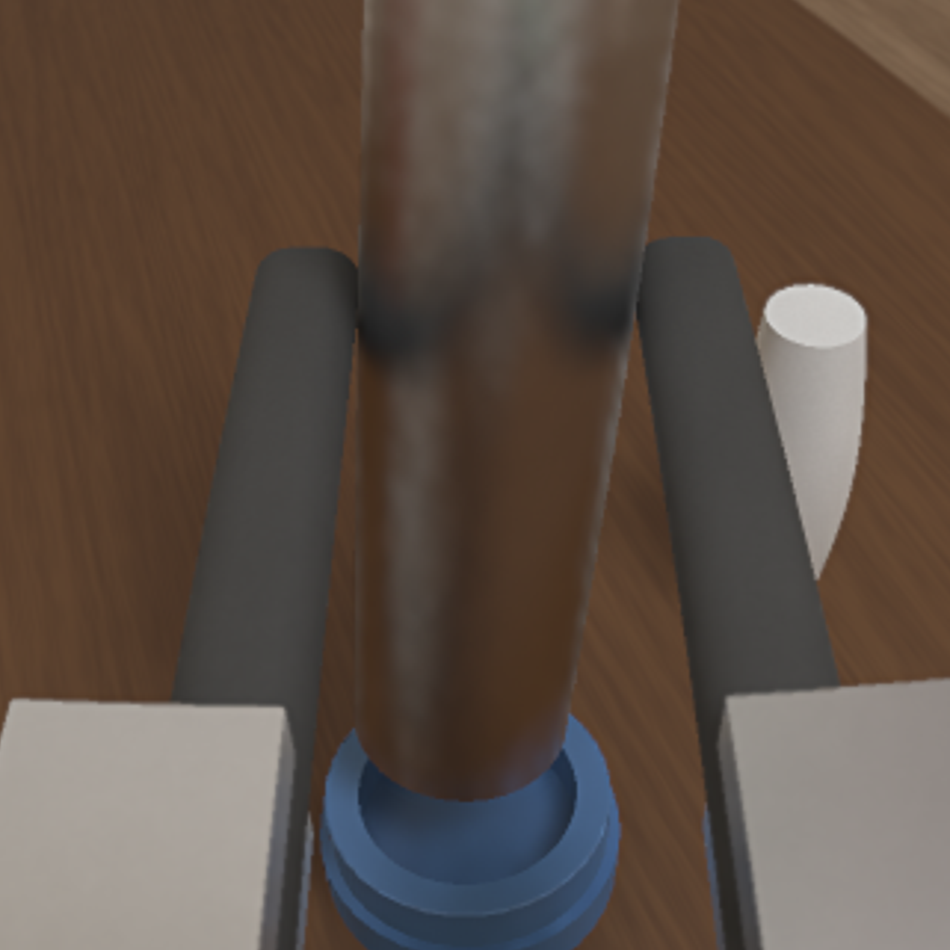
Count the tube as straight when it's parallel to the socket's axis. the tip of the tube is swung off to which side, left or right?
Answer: left

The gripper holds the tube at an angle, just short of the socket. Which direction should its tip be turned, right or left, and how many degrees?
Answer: Right, 5 degrees

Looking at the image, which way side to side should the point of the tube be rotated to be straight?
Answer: Right

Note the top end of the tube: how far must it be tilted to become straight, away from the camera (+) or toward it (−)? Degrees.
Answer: -3°

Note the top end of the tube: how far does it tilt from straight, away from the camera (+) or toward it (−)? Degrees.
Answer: 3°

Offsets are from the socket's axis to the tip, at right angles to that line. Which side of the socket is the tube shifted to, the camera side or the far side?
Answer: The far side, 3.7 mm.
